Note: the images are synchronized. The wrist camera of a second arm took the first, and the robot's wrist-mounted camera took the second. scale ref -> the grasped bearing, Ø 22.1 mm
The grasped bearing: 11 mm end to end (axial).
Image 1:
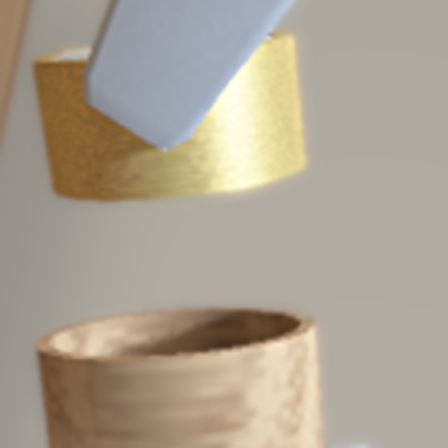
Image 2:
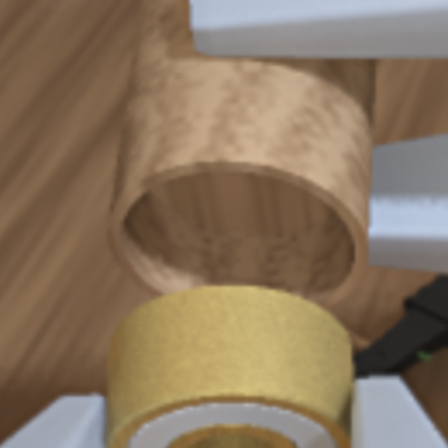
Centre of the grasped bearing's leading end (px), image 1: [179, 176]
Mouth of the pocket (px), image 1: [176, 331]
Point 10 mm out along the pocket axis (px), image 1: [165, 217]
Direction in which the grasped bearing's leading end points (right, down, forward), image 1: [0.09, 0.91, 0.40]
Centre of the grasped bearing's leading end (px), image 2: [231, 354]
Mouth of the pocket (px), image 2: [238, 248]
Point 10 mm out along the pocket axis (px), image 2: [231, 333]
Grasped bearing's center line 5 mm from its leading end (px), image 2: [231, 401]
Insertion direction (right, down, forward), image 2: [0.02, -0.88, 0.47]
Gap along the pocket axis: 13.5 mm
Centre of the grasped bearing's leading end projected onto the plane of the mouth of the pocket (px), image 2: [242, 237]
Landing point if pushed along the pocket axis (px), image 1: [194, 331]

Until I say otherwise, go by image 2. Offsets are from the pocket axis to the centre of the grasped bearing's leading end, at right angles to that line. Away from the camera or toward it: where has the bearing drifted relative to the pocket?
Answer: Toward it

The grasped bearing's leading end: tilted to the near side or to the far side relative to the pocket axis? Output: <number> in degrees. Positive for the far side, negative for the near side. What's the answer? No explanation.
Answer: -1

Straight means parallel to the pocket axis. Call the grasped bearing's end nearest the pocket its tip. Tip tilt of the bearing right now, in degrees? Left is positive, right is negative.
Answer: +5°

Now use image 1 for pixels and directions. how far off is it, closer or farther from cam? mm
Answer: closer, 0.7 mm

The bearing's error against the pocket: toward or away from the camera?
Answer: Toward
